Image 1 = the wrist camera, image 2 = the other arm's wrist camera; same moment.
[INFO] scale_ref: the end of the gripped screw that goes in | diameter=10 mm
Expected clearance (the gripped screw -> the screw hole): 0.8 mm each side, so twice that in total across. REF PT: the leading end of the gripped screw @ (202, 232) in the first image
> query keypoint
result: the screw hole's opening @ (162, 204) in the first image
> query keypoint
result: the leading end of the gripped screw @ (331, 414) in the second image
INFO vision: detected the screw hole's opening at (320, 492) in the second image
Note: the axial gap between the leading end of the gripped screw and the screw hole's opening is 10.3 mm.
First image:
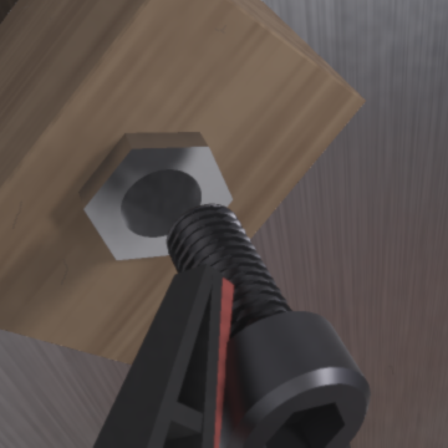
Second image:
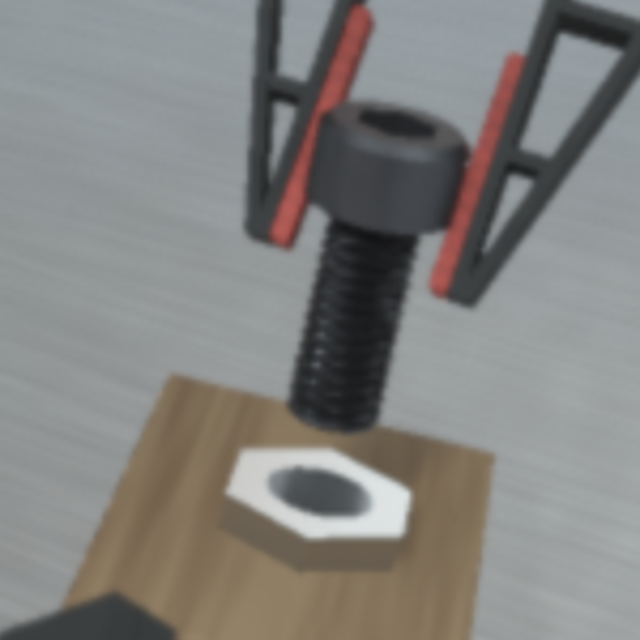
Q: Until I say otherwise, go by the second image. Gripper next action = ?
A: Shift the gripped screw 1 mm right and 3 mm away from the camera. Then guide it straight in.
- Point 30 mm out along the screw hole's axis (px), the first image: (232, 361)
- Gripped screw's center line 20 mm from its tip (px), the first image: (259, 345)
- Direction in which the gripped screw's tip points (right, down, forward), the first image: [-0.44, -0.48, 0.76]
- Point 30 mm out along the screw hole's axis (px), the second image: (386, 230)
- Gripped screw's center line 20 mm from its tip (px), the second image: (372, 234)
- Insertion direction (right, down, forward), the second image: [-0.25, 0.93, 0.27]
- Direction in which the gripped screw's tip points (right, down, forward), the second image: [-0.23, 0.94, 0.26]
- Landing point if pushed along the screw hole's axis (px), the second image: (309, 503)
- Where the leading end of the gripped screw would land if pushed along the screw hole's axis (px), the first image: (180, 189)
